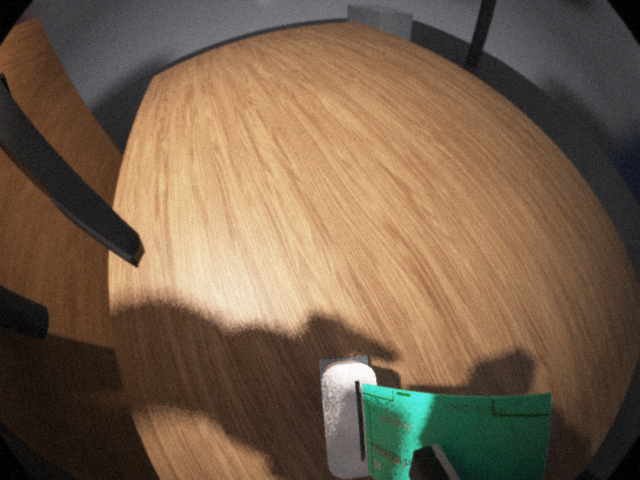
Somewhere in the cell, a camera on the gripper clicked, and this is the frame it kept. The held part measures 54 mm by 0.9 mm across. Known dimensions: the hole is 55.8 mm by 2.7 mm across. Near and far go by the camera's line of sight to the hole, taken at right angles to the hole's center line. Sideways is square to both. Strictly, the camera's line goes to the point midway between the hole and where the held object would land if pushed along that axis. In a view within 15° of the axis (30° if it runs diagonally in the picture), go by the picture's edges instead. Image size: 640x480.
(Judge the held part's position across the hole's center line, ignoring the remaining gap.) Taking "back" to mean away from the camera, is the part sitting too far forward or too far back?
too far forward
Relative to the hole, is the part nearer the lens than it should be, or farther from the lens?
Nearer
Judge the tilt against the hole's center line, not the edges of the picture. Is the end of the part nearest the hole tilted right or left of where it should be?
left
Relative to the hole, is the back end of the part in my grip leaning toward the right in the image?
Yes
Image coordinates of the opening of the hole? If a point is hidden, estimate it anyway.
(361, 423)
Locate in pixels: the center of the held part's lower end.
(366, 432)
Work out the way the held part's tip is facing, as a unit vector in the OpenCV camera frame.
[-0.32, 0.43, 0.85]
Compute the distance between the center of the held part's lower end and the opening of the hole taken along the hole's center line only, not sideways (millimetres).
25.1
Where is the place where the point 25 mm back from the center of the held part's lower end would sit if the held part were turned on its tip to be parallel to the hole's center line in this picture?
(375, 451)
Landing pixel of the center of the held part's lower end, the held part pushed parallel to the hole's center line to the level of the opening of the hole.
(360, 418)
